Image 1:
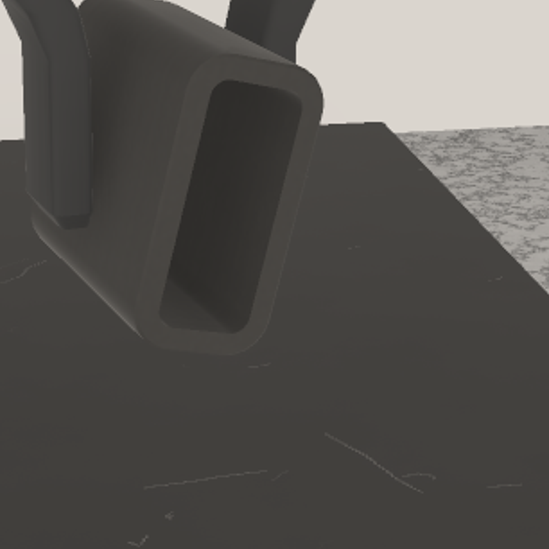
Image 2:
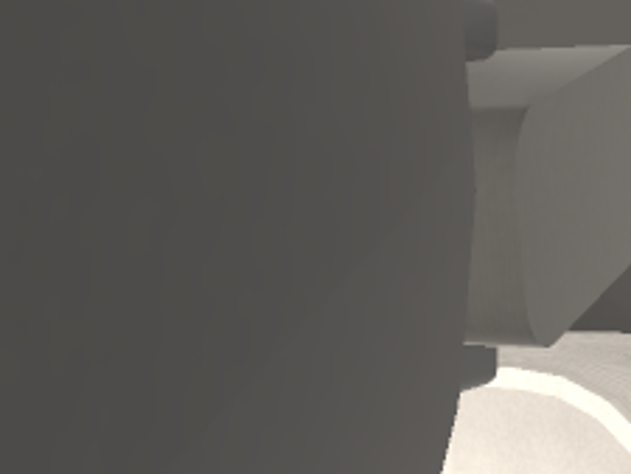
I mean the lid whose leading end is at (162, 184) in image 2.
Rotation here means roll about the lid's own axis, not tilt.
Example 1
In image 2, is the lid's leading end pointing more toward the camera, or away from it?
Away
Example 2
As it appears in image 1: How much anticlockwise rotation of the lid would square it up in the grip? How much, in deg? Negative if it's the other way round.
+14
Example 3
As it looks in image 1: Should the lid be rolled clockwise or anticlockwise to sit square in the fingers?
Anticlockwise
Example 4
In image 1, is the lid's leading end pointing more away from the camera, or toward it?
Toward
